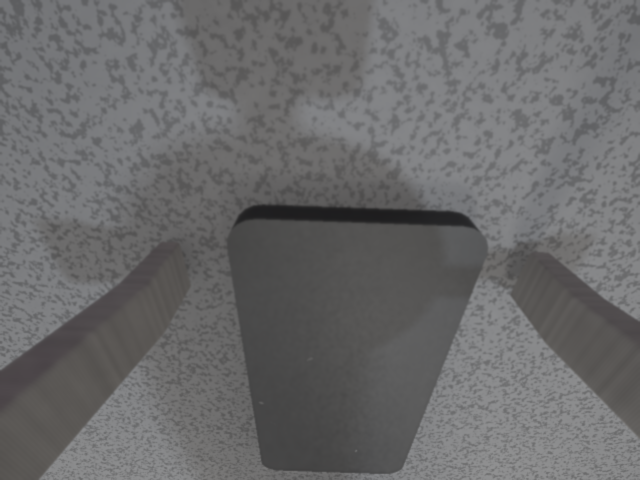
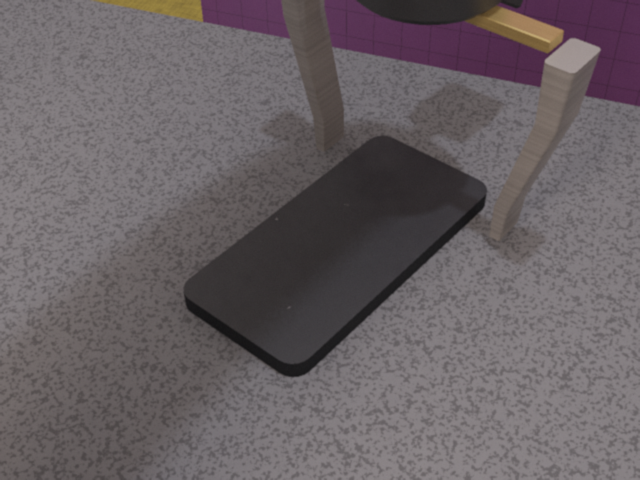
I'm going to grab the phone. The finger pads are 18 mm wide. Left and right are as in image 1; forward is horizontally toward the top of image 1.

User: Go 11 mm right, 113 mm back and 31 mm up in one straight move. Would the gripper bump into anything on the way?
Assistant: No.
